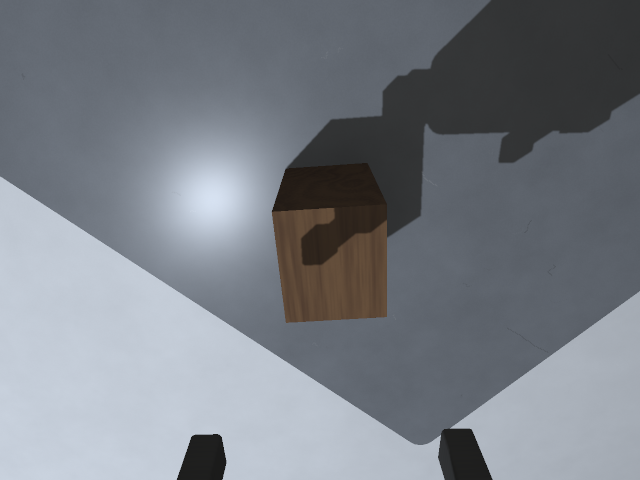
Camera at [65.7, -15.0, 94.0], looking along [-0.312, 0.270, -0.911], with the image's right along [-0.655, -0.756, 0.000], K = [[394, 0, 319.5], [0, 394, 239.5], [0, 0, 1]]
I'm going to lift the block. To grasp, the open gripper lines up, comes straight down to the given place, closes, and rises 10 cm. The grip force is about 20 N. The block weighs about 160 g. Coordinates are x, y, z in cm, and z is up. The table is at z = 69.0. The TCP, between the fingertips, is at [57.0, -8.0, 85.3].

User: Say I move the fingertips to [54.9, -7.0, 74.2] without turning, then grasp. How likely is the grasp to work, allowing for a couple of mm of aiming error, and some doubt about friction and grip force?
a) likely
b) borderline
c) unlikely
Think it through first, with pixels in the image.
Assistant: Open fingertips: [280, 308] and [393, 305]
Their height above the table: 5.2 cm
Way in: clear.
Between the pads: nothing. They close 0.5 cm to the side of it.
Answer: c
